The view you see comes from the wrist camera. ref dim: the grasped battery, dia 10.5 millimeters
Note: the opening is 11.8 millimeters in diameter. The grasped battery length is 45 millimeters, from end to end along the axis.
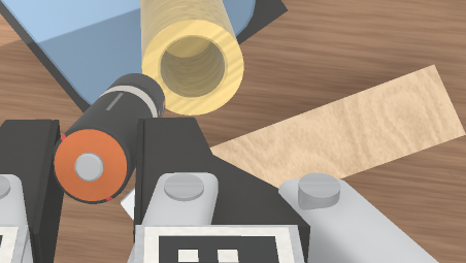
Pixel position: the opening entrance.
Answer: (192, 68)
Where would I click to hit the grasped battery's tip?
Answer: (136, 102)
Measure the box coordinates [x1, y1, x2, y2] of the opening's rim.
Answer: [160, 37, 225, 98]
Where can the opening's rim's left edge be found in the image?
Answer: (160, 71)
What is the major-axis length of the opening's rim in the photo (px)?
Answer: 65 px
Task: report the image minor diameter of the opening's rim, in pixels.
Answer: 61 px
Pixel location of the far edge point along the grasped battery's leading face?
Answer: (138, 130)
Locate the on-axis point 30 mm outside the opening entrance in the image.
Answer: (205, 132)
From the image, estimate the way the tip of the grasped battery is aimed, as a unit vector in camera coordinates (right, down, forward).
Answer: [0.22, -0.17, 0.96]
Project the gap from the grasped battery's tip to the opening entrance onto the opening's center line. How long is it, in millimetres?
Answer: 8 mm
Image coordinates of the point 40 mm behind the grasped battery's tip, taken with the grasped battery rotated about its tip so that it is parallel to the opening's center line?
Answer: (136, 208)
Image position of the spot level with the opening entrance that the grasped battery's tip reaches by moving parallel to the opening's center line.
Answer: (135, 86)
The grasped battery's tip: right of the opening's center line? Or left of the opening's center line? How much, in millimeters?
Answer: Left, 11 mm
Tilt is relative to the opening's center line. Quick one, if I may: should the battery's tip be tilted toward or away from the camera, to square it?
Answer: Toward
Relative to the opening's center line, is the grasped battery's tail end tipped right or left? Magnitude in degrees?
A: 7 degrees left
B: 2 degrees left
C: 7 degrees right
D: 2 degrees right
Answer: A
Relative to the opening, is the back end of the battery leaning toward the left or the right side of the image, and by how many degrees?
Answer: Toward the left side, 7 degrees
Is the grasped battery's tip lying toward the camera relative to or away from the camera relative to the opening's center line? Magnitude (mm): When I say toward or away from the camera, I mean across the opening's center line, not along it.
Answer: Away, 3 mm
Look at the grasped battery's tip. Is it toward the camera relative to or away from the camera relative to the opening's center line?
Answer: Away
